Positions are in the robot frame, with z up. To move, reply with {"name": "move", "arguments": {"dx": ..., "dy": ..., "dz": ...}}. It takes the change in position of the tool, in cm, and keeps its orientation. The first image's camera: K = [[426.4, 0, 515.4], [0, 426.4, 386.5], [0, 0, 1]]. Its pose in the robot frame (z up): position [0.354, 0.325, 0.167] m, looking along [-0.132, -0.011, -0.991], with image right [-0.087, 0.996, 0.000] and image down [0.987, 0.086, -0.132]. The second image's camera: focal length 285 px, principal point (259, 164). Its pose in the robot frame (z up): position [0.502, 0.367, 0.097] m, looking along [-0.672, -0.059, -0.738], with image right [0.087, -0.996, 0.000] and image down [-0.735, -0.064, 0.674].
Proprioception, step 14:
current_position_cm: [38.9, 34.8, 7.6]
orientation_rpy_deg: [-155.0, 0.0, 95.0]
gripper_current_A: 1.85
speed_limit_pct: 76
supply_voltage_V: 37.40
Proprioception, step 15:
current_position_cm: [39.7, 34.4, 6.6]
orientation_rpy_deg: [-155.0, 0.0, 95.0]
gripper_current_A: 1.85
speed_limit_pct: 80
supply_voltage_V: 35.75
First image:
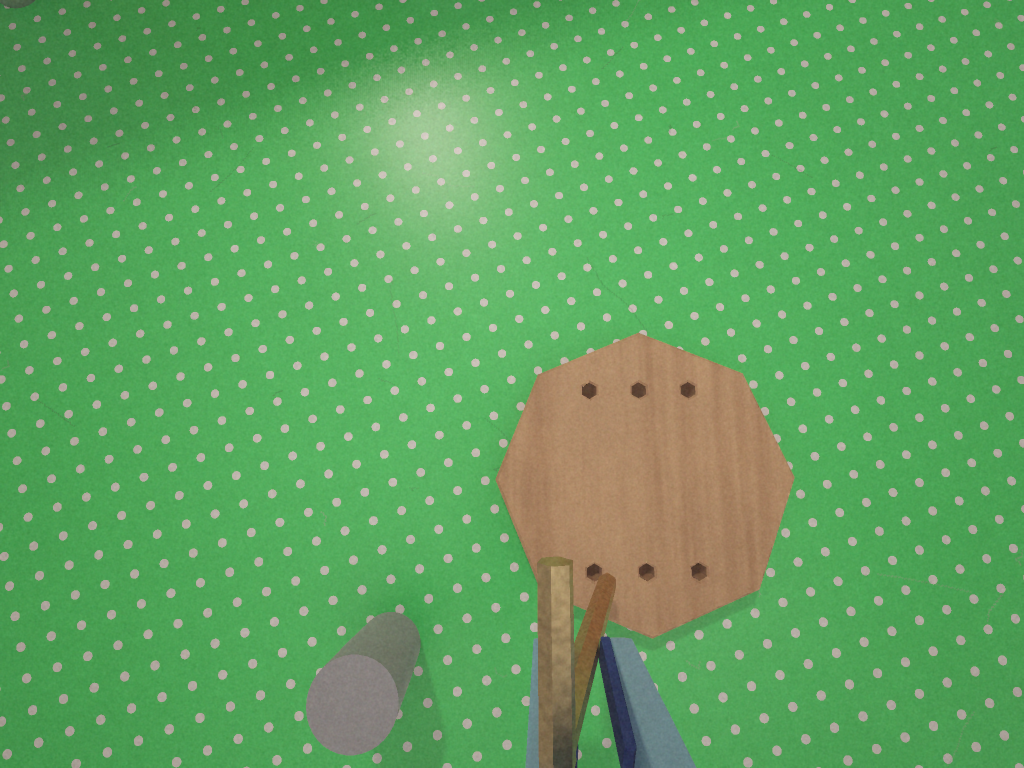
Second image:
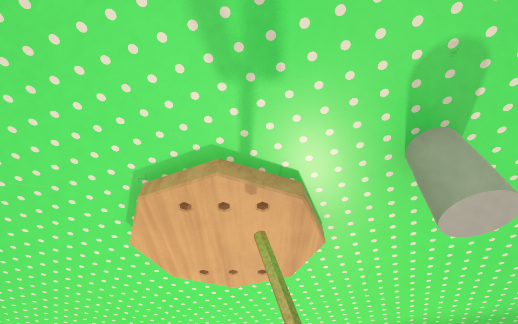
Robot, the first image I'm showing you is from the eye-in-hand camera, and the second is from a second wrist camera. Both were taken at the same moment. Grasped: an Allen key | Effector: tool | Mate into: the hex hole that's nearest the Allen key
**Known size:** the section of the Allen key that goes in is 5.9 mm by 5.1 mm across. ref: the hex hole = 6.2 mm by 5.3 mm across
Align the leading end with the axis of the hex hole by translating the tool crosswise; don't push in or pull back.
{"name": "move", "arguments": {"dx": 0.2, "dy": -0.1, "dz": 0.0}}
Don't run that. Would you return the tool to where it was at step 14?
{"name": "move", "arguments": {"dx": -0.8, "dy": 0.4, "dz": 1.0}}
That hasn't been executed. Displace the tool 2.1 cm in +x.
{"name": "move", "arguments": {"dx": 2.1, "dy": 0.0, "dz": 0.0}}
